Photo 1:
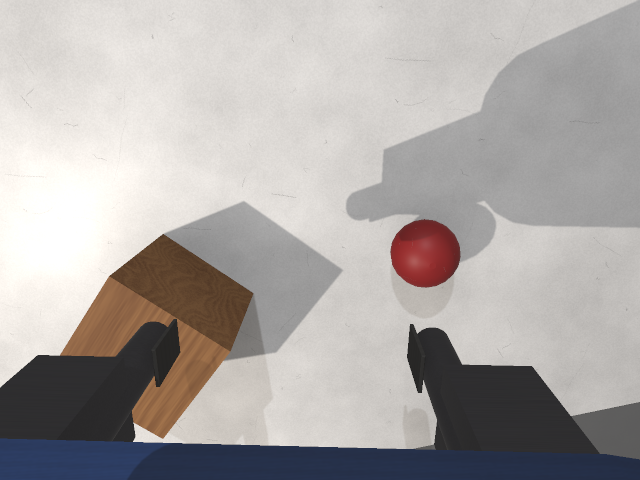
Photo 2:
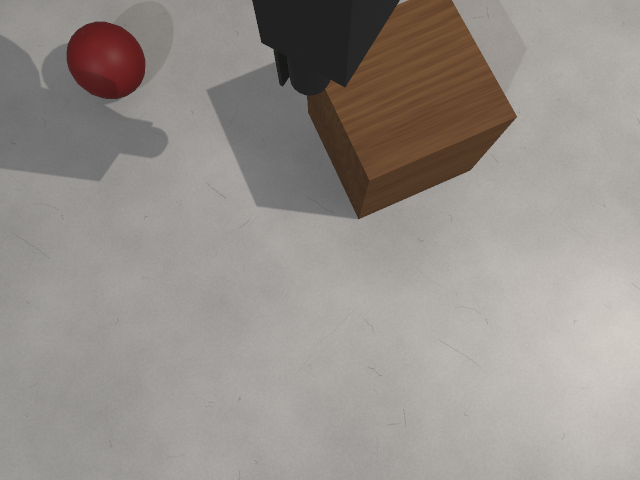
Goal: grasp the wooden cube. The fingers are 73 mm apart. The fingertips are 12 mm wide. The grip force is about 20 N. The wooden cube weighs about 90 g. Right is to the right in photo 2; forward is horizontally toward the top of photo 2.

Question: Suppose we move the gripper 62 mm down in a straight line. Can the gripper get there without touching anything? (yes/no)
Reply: no
